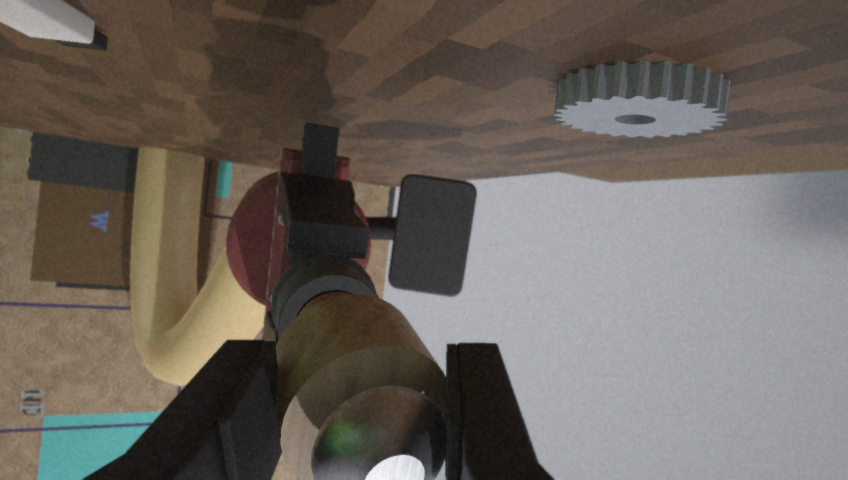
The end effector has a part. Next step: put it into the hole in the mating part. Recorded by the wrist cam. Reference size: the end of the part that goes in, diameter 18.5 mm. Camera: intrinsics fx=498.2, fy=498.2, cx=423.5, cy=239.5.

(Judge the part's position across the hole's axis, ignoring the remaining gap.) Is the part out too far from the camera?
No

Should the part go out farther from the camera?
Yes

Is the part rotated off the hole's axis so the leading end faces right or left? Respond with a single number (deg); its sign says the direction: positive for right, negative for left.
-1

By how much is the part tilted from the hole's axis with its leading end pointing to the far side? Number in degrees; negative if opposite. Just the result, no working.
-10

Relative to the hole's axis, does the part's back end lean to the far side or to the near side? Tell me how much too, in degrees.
far side, 10 degrees
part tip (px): [333, 325]
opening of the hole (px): [333, 326]
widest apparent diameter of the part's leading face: 74 px
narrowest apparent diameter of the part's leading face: 62 px
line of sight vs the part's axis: 30 degrees
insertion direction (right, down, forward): [-0.29, -0.17, 0.94]
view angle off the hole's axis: 21 degrees
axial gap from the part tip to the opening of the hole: 13.2 mm
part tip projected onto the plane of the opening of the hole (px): [327, 309]
